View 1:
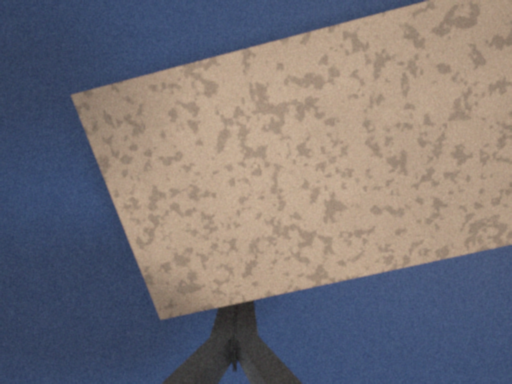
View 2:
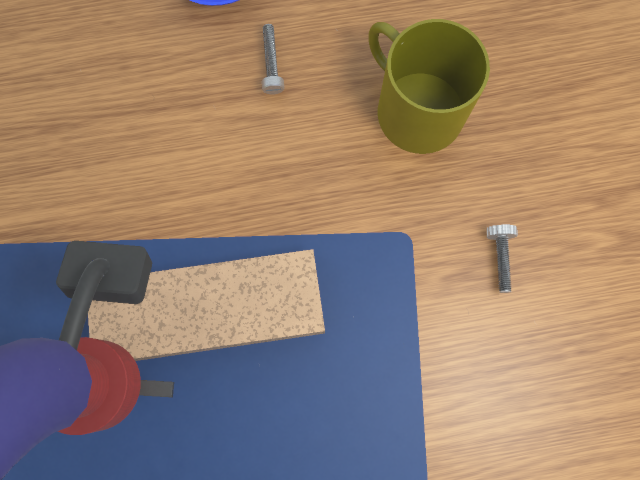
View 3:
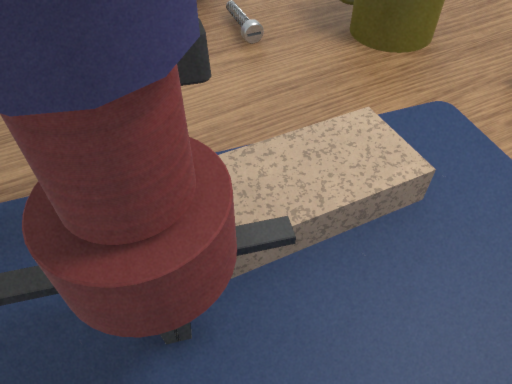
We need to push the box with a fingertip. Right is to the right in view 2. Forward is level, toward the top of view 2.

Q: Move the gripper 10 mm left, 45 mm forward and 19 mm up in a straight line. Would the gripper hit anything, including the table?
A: Yes.
